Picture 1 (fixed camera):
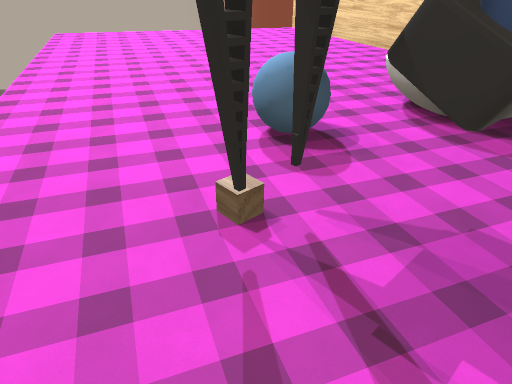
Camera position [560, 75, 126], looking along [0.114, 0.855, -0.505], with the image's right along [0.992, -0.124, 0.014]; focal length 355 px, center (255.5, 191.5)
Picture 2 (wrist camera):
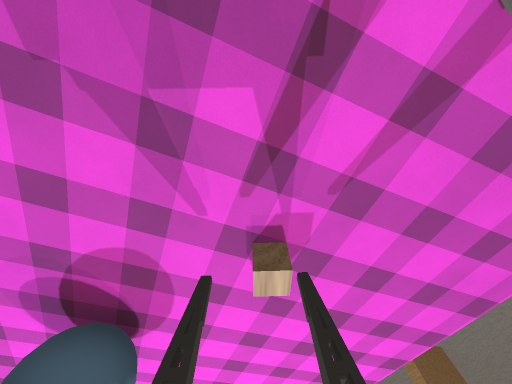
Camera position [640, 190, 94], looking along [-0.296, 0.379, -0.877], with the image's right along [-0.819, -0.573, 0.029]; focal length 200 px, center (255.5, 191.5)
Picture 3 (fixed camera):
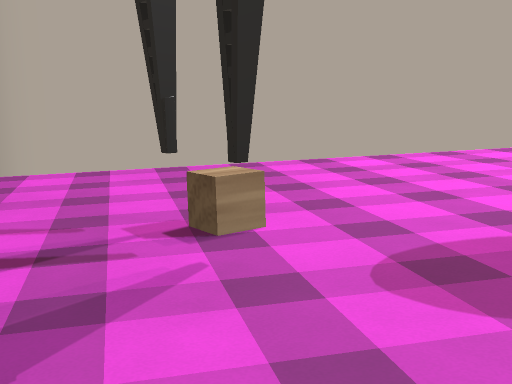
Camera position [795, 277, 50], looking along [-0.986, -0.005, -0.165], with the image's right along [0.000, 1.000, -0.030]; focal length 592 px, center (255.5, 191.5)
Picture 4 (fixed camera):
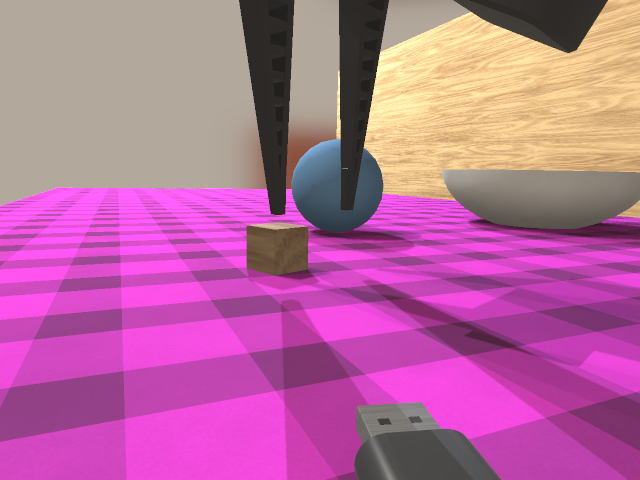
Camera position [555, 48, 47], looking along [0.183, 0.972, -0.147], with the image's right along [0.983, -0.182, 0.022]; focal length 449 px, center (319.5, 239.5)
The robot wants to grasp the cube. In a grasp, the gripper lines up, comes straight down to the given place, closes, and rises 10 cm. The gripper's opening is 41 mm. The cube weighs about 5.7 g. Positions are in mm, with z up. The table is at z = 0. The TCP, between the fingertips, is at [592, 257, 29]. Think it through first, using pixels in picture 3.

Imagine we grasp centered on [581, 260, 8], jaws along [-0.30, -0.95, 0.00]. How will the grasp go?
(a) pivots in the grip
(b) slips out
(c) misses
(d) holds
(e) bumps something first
Open fingertips: [163, 207] and [267, 210]
Their height above the table: 8 mm
Way in: clear.
The fingers overlap it by 13 mm from their tips.
They meet a corner or a slope.
That's too steep for friction to hold.
Answer: b
